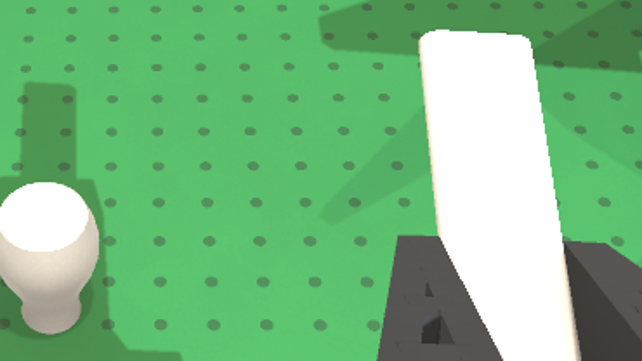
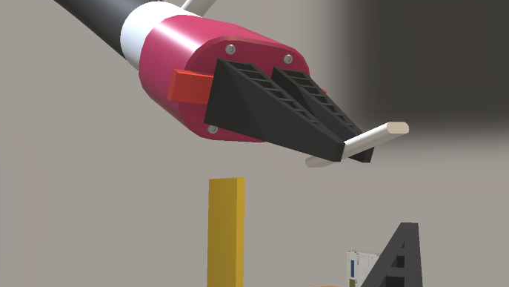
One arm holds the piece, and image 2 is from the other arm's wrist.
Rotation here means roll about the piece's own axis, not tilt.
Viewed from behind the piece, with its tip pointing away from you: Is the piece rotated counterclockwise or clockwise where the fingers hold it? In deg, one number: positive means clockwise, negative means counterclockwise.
4
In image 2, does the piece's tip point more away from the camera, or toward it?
Toward
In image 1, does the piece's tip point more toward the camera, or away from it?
Away
